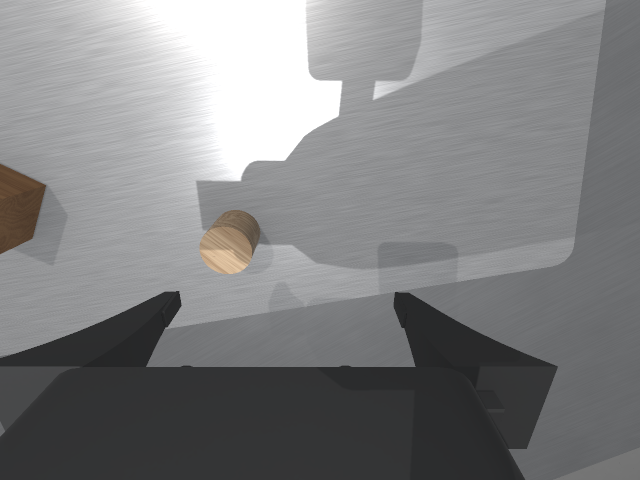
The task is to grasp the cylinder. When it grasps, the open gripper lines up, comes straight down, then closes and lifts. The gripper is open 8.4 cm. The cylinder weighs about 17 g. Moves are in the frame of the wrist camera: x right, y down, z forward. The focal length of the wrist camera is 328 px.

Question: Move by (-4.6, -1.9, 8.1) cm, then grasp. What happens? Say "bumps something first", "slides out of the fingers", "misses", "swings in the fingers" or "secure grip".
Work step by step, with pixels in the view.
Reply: Open fingertips: (161, 246) and (293, 247)
Their height above the table: 2.8 cm
Way in: clear.
The fingers overlap it by 0.6 cm from their tips.
Width at the pads: 3.2 cm
Once gripped, the pads press on it head-on.
Weight: about 17 g
Center of mass: (232, 240), 0.1 cm horizontally from the middle of where it's gripped
The pads can hold that.
Answer: secure grip

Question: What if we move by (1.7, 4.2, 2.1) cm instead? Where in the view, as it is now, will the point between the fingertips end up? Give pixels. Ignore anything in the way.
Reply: (329, 381)

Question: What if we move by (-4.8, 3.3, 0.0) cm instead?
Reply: (166, 382)
